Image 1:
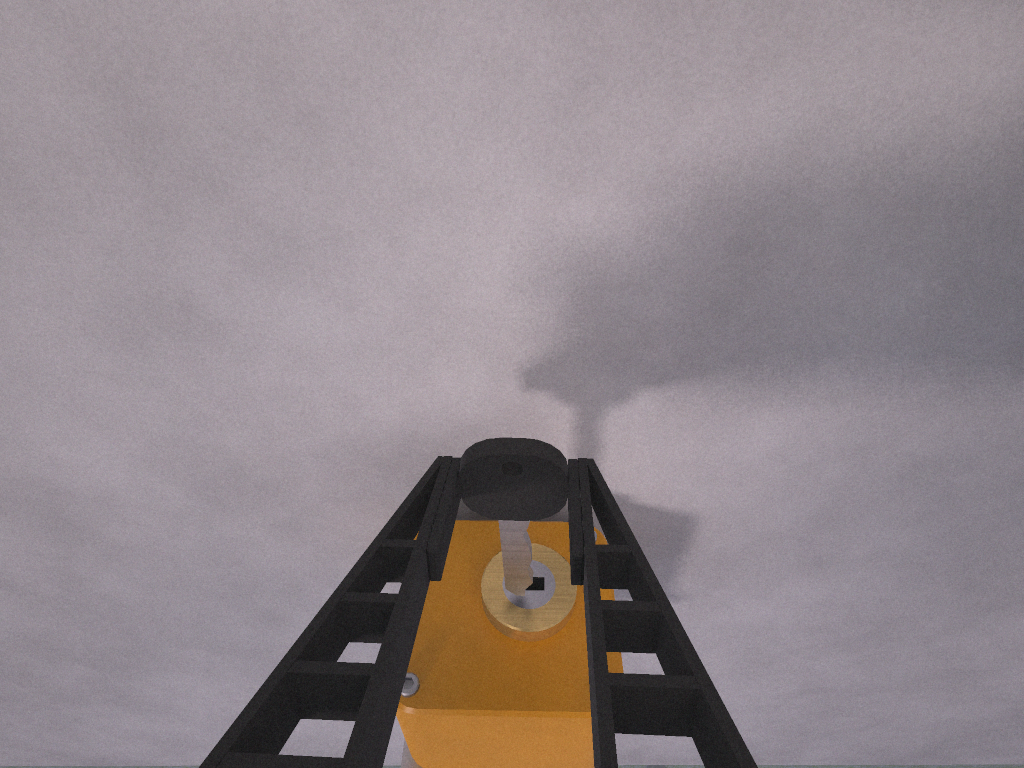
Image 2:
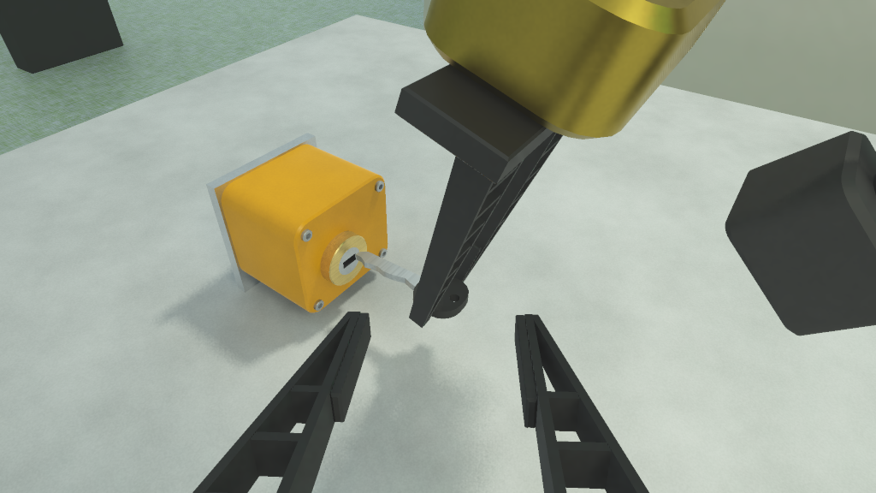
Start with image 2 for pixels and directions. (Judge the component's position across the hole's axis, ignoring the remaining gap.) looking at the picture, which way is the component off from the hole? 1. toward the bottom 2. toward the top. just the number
2

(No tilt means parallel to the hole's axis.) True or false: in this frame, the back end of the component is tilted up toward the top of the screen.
True

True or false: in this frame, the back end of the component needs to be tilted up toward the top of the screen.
False

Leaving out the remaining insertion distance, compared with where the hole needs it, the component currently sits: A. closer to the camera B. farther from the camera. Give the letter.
A

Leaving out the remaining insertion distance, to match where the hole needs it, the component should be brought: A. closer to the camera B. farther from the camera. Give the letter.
B

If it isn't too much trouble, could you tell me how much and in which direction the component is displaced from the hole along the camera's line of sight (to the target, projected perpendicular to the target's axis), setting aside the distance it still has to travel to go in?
1 mm toward the camera
